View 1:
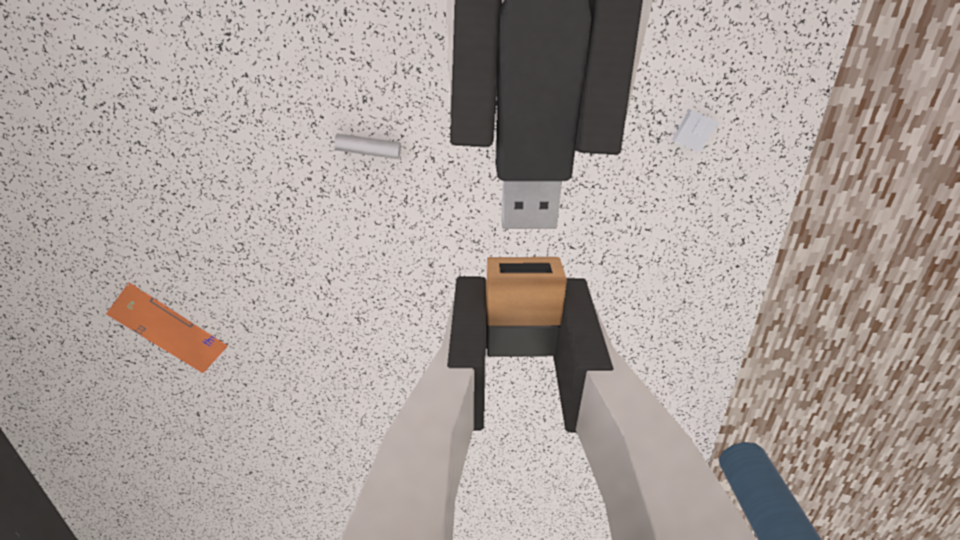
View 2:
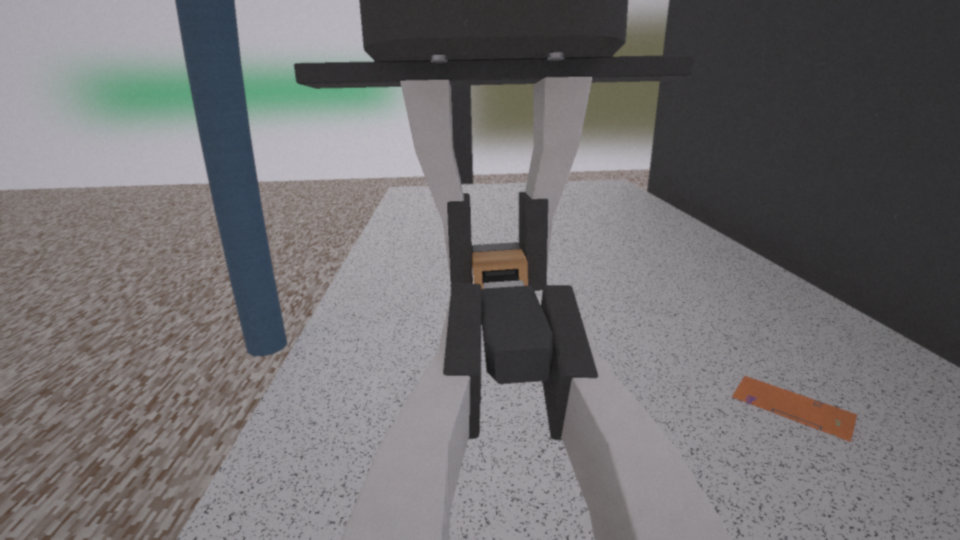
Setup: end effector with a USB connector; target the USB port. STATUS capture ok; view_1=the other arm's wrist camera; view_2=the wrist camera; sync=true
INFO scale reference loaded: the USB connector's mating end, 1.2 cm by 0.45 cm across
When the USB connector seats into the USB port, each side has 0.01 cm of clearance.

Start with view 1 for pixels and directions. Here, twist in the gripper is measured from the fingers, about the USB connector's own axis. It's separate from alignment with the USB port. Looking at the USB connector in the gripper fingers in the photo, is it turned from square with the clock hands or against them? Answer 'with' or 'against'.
against
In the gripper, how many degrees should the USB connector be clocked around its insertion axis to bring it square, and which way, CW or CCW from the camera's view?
5° CW
